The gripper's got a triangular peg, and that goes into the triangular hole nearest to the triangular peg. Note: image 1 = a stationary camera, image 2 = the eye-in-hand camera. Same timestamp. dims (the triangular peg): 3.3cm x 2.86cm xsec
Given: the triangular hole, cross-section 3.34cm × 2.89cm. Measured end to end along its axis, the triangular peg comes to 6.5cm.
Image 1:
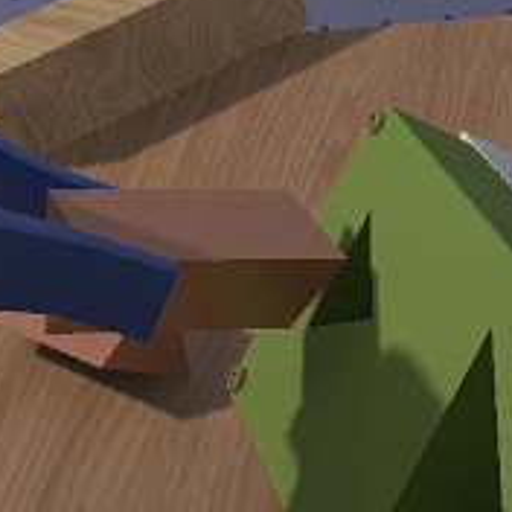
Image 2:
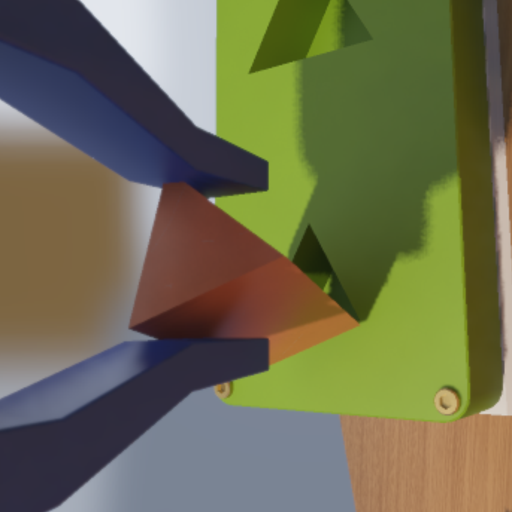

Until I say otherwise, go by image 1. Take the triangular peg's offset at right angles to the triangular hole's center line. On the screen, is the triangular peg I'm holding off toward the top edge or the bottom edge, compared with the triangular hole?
top
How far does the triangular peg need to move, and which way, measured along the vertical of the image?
2 mm toward the bottom
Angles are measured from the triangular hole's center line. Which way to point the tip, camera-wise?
Toward the camera.
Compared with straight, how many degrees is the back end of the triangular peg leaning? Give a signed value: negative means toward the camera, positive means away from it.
-8°
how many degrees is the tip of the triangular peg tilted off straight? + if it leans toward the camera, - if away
-8°
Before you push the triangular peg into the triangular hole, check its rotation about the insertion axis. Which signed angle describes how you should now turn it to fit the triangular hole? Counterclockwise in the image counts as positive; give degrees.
-25°
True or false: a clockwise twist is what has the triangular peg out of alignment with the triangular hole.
False
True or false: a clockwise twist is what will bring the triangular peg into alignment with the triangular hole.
True
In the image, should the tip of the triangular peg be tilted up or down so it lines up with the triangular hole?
down
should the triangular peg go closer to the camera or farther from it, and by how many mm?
closer to the camera, 9 mm
